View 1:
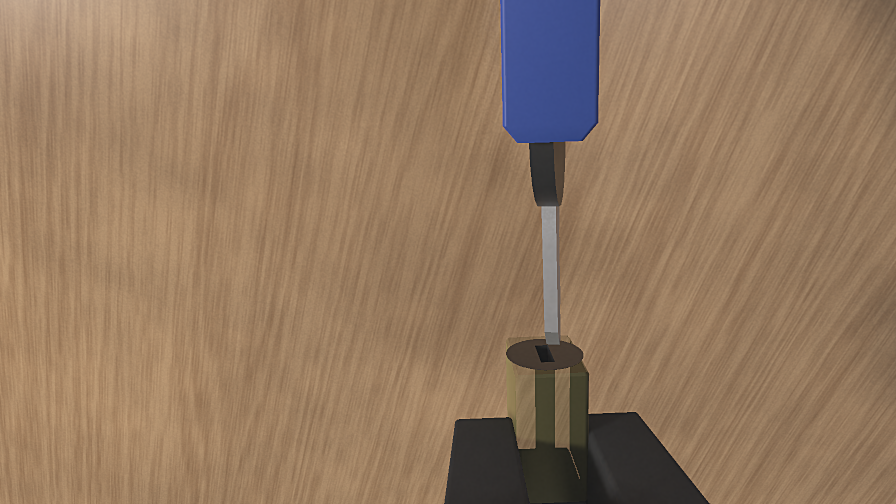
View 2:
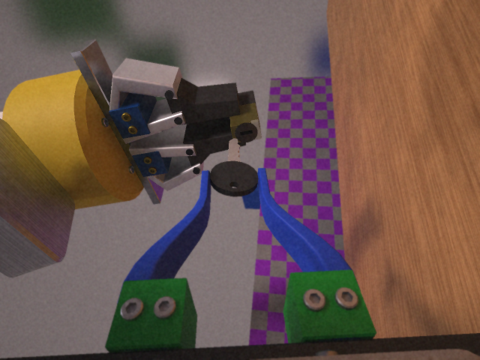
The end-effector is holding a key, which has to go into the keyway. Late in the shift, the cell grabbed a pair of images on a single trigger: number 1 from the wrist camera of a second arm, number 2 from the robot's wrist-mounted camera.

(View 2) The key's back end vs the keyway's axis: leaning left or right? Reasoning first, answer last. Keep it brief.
Leading end at [235, 140]
30 mm back along its center line: [234, 175]
If it were straight, that would be at [237, 176]
The difference has a component of 3.0 px left
At about 2.21 px/mm, that's 3.0 / 2.21 = 1.4 mm
Its back end leans asin(1.4 / 30) = 3° that way, so its leading end points right
Answer: Left
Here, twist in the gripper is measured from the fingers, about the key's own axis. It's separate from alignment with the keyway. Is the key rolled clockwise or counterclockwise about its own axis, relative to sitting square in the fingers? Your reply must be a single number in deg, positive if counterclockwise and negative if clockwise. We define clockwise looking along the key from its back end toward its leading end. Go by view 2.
-6
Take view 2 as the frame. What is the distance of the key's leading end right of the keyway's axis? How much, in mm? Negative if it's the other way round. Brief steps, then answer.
Leading end at [235, 140], keyway at [246, 132]
Gap along the axis ≈ 4.7 mm
Pushed straight in, it lands at [234, 135]
Its miss has a component of 11.6 px left
Scale that way ≈ 1.83 px/mm
Offset = 11.6 / 1.83 = 6.3 mm
Answer: -6.3
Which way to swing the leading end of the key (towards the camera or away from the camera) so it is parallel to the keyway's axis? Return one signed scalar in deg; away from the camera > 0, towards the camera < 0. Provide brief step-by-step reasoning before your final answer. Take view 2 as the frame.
Leading end at [235, 140]
30 mm back along its center line: [234, 175]
If it were straight, that would be at [237, 176]
The difference has a component of 1.1 px towards the camera
At about 1.7 px/mm, that's 1.1 / 1.7 = 0.6 mm
Its back end leans asin(0.6 / 30) = 1° that way, so its leading end points away from the camera
Answer: -1
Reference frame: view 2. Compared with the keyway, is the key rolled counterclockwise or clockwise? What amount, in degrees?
Clockwise, 15°
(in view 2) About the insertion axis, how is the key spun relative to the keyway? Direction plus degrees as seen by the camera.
CW 15°
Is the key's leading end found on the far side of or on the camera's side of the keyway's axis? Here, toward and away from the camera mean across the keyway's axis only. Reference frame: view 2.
Far side
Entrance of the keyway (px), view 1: [544, 353]
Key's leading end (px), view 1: [553, 341]
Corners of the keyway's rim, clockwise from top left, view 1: [534, 345], [547, 345], [554, 362], [541, 362]
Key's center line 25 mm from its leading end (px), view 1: [550, 177]
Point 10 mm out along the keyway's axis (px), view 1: [544, 295]
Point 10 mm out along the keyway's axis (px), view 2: [247, 142]
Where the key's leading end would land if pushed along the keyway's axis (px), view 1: [553, 370]
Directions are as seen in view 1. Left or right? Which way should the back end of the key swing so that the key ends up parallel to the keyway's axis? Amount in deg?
Right, 1°
